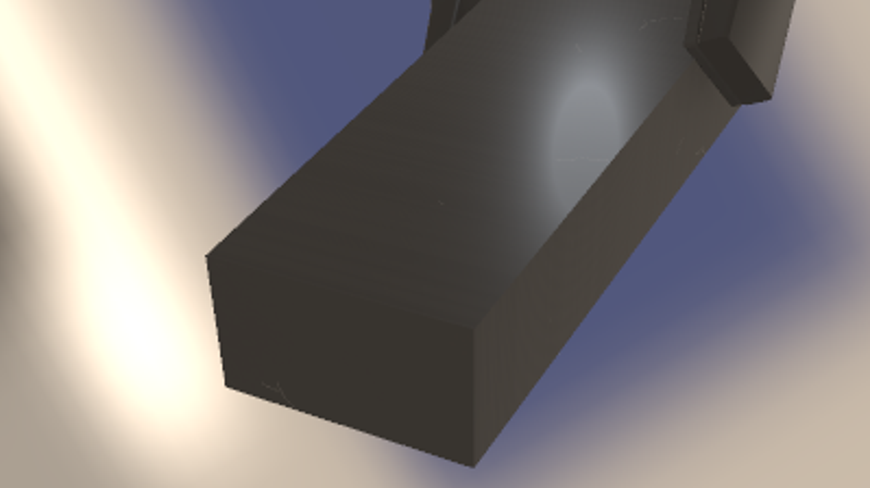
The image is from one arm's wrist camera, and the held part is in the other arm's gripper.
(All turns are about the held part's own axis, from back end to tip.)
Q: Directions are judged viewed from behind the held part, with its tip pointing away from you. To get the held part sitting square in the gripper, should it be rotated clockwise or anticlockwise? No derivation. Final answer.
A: clockwise
